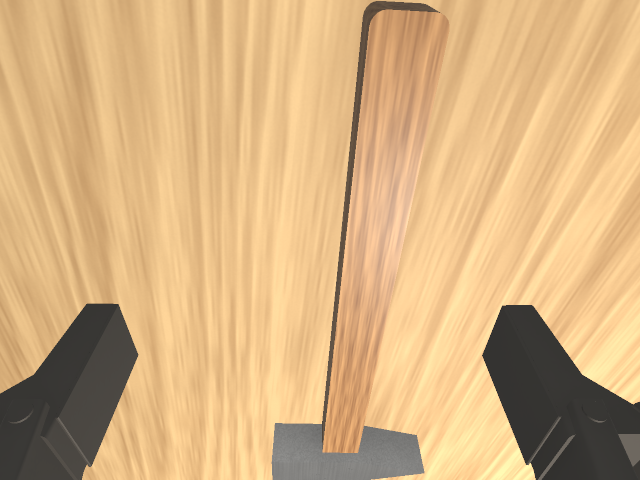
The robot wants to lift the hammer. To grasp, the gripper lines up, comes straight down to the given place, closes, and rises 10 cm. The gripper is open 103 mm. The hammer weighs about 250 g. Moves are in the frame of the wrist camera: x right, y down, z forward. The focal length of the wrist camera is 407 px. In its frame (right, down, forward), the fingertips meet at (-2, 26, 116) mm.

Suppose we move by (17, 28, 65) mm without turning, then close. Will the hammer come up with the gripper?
Yes

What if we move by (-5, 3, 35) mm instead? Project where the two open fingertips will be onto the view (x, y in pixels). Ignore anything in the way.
(161, 318) and (439, 319)

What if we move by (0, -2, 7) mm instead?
(139, 318) and (481, 319)
